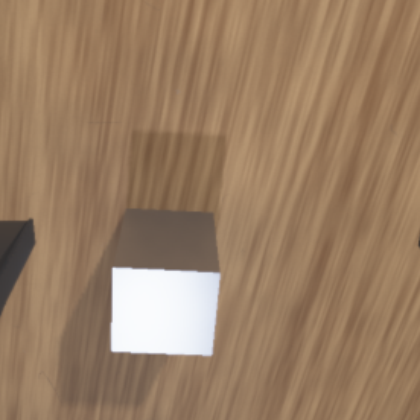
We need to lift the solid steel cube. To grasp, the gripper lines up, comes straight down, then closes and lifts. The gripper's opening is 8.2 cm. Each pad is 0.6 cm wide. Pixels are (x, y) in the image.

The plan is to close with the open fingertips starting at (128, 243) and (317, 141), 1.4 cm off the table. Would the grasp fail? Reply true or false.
true
